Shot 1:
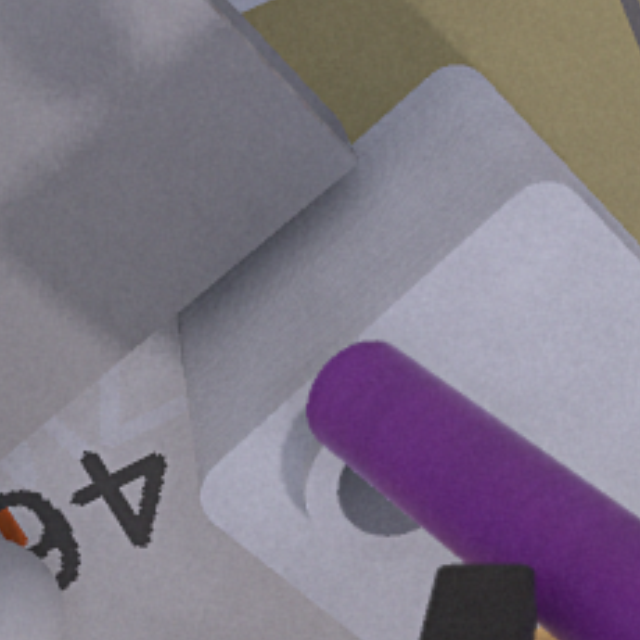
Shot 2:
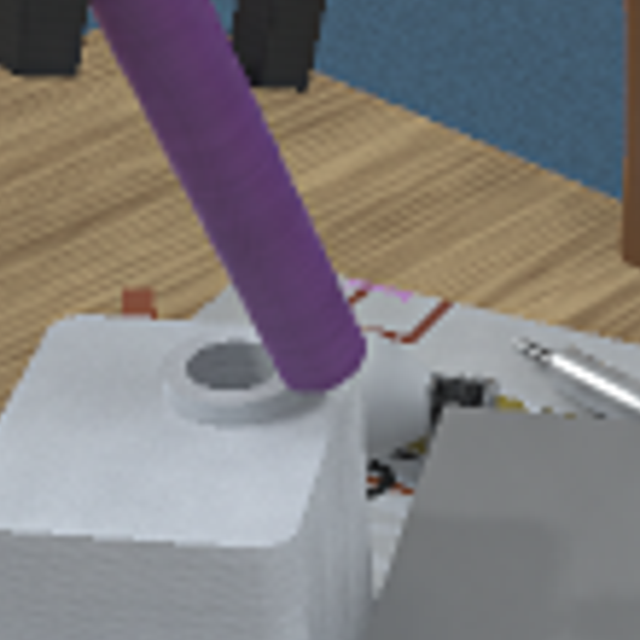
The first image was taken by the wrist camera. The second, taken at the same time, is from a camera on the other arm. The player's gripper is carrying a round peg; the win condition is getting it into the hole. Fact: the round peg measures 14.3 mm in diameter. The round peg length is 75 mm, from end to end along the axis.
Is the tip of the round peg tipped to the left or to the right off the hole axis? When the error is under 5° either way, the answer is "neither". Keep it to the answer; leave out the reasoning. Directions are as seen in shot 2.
Right
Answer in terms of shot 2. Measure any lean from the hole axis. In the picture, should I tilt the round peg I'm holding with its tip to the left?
Yes
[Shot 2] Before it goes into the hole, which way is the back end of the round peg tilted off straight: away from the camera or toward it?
The back end is tilted 12° toward the camera.
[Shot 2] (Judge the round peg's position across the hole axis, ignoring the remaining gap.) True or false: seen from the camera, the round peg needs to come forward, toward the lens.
False
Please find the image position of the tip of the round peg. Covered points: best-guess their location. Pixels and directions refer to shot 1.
(360, 395)
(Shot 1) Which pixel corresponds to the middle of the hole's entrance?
(396, 484)
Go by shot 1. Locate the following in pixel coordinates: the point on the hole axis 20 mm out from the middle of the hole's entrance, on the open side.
(425, 569)
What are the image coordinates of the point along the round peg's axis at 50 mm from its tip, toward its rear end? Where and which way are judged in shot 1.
(614, 589)
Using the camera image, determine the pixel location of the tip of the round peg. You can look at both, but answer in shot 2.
(322, 358)
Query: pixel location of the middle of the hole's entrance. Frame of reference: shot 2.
(233, 365)
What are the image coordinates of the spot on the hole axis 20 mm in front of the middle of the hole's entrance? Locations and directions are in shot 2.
(220, 247)
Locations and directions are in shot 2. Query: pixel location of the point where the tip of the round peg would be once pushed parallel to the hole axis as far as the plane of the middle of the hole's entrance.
(325, 395)
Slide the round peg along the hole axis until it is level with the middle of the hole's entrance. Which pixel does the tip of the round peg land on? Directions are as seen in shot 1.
(352, 372)
